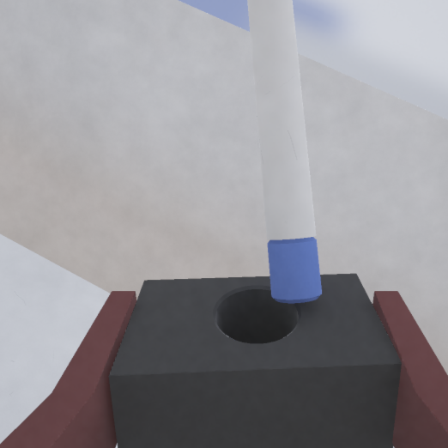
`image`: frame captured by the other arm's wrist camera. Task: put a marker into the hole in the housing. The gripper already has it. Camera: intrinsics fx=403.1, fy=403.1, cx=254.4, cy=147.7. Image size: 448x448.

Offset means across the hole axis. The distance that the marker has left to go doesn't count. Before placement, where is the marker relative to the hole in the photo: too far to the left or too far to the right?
It's too far to the right.
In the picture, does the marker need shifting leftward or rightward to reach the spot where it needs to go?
It needs shifting leftward.
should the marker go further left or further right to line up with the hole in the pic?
further left
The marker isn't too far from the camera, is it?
Yes, it is.
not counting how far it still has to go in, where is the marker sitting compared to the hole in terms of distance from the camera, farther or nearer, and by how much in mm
farther, 2.4 mm
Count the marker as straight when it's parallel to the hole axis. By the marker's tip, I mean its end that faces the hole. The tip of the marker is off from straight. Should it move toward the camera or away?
away
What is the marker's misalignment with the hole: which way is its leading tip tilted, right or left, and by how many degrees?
Right, 5.7 degrees
